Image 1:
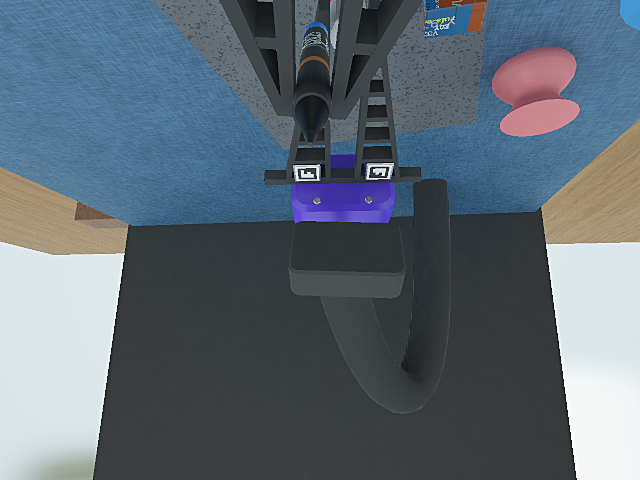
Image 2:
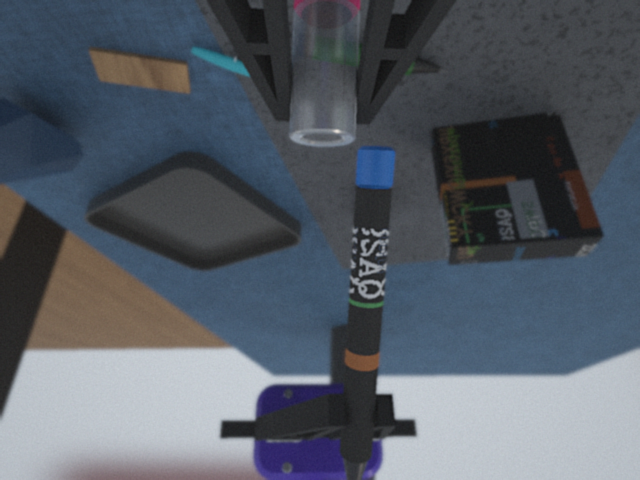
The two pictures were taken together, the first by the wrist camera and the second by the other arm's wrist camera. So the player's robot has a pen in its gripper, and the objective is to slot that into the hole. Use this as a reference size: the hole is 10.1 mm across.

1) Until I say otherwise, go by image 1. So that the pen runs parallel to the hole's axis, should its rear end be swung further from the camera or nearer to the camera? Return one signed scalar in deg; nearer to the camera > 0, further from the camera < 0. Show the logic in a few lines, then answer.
If it were straight, the pen would be seen about 21° from end-on
It's seen about 11° from end-on
Its rear end leans 21 - 11 = 10° nearer to the camera, so its leading end points further from the camera
=> -10
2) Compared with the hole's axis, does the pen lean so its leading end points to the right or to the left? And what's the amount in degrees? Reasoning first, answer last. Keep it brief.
Leading end at [316, 34]
50 mm back along its center line: [314, 68]
If it were straight, that would be at [313, 97]
The difference has a component of 2.6 px to the right
At about 3.19 px/mm, that's 2.6 / 3.19 = 0.8 mm
Its rear end leans asin(0.8 / 50) = 1° that way, so its leading end points to the left
=> Left, 1°
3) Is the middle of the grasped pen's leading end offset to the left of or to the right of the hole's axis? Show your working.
Leading end at [316, 34], hole at [350, 35]
Gap along the axis ≈ 1.1 mm
Pushed straight in, it lands at [316, 33]
Its miss has a component of 33.8 px to the left
Scale that way ≈ 2.46 px/mm
Offset = 33.8 / 2.46 = 13.7 mm
=> Left
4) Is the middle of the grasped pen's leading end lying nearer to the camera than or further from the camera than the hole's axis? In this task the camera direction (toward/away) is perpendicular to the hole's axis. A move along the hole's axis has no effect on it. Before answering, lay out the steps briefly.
Image 1: leading end at [316, 34], hole at [350, 35]
Image 2: leading end at [376, 146], hole at [322, 139]
Let g be the gap along the axis, d the offset away from image 1's camera, and s the offset to the right in image 1
s ≈ -13.7 mm
In image 1 it looks -2.6 mm out along the axis: 0.37 g + 0.92 d + 0.09 s = -2.6
In image 2 it looks 1.4 mm out along the axis: 0.97 g - 0.24 d + 0.01 s = 1.4
Solving: g = 1.1 mm, d = -1.9 mm
=> Nearer
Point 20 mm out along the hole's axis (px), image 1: [352, 57]
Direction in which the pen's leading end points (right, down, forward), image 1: [0.02, -0.61, 0.79]
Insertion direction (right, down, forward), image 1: [0.02, -0.74, 0.67]
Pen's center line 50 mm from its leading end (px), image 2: [363, 333]
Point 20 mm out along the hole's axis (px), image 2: [319, 219]
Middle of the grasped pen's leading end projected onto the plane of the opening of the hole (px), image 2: [376, 142]
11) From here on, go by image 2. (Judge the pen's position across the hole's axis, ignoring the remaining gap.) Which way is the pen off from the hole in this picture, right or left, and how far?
Right, 13.6 mm
